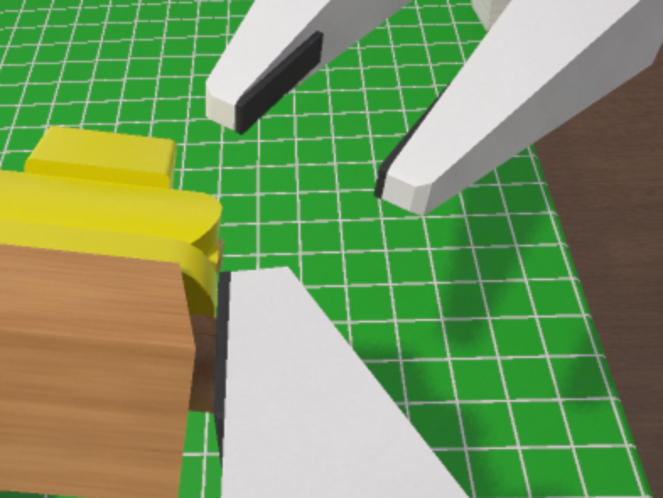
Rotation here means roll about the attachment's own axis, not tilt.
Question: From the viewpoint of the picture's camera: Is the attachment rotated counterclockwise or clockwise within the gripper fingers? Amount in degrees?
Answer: 12.8° clockwise

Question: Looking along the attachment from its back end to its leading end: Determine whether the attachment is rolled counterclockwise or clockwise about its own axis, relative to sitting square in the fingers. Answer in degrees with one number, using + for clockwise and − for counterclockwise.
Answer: 12.8

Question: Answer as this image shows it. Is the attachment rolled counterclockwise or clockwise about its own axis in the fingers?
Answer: Clockwise

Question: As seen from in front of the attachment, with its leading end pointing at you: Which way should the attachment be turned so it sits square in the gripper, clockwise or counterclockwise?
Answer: Clockwise
